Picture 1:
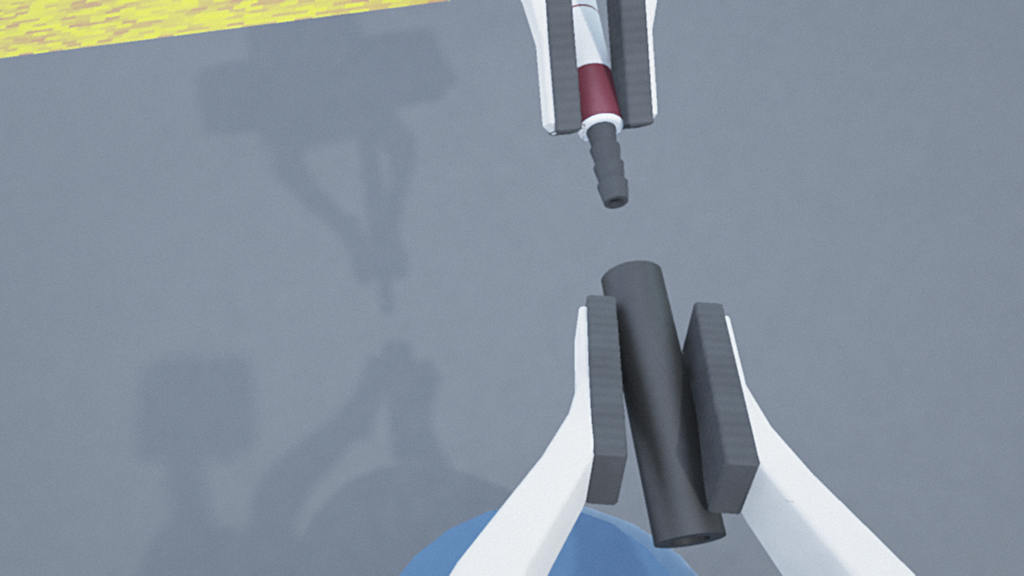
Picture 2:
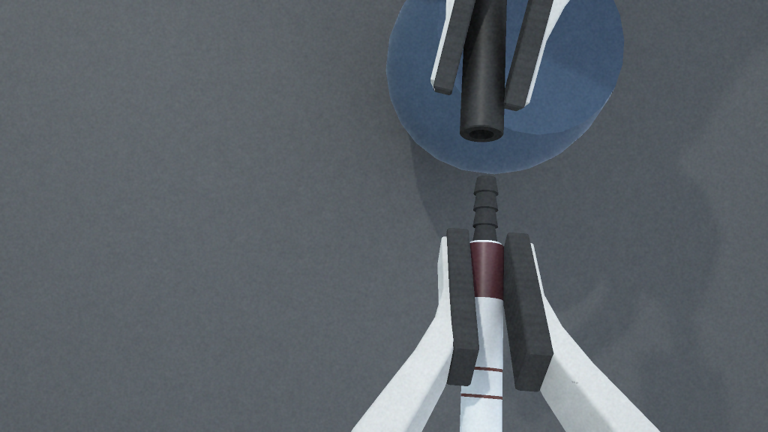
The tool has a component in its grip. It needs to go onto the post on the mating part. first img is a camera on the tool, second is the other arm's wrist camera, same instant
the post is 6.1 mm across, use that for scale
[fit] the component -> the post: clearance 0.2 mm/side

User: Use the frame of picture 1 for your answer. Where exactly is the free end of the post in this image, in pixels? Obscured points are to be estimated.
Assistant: (616, 202)
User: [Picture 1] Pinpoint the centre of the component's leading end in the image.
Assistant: (631, 275)
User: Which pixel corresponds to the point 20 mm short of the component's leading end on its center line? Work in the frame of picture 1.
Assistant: (653, 374)
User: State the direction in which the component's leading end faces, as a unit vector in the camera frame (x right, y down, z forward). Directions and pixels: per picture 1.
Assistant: [-0.11, -0.87, 0.48]
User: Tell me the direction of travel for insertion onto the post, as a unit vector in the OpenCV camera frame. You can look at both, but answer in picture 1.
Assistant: [-0.11, -0.89, 0.44]
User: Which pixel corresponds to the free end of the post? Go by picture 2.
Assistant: (486, 178)
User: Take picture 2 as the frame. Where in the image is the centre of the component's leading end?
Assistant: (481, 134)
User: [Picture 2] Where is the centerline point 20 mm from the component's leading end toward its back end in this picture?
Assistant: (483, 65)
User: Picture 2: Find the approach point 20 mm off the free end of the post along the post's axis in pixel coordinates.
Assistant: (487, 106)
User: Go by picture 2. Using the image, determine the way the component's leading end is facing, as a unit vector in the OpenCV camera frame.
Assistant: [-0.08, 0.96, -0.25]
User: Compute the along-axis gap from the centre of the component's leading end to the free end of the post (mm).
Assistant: 14
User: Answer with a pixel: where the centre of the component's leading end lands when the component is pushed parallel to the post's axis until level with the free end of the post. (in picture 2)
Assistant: (480, 183)
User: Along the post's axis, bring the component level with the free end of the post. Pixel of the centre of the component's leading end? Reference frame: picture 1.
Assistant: (617, 212)
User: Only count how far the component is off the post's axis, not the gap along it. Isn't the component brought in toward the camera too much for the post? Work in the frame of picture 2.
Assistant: No
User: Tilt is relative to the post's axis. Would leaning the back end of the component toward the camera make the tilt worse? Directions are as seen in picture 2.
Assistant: Yes
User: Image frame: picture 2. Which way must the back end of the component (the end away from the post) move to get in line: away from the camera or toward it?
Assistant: Away from the camera
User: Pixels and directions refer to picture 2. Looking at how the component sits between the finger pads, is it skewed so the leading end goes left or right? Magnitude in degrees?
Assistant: 11 degrees right
